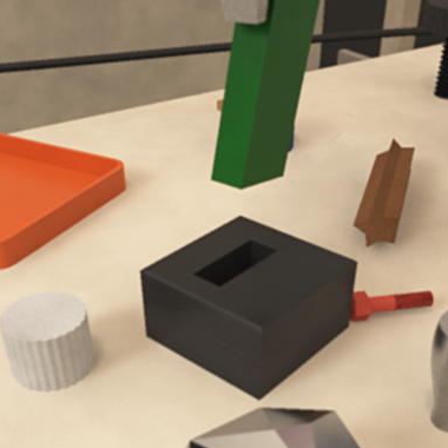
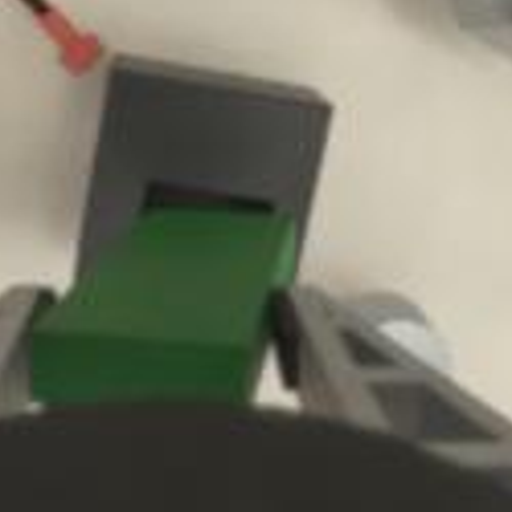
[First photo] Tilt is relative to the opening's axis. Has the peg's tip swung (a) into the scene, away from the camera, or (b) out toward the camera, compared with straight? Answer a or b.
b
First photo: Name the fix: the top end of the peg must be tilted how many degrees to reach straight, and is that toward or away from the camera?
10 degrees toward the camera
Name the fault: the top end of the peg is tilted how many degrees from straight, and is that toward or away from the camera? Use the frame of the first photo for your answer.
10 degrees away from the camera
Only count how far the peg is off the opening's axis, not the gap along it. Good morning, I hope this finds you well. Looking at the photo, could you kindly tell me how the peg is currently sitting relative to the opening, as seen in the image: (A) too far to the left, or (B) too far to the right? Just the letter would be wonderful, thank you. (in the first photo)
B
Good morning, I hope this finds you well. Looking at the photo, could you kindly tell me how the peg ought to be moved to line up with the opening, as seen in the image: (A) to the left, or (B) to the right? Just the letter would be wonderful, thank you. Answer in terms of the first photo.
A
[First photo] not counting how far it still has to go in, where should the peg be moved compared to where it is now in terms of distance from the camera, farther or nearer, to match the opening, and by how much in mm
farther, 3 mm
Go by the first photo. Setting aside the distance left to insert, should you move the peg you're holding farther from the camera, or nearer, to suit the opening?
Farther
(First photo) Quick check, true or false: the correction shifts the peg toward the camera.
False
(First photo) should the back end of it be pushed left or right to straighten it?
left
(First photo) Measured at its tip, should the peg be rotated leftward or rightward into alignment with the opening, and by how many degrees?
Rightward, 9°
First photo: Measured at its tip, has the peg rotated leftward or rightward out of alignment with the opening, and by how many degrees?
Leftward, 9°
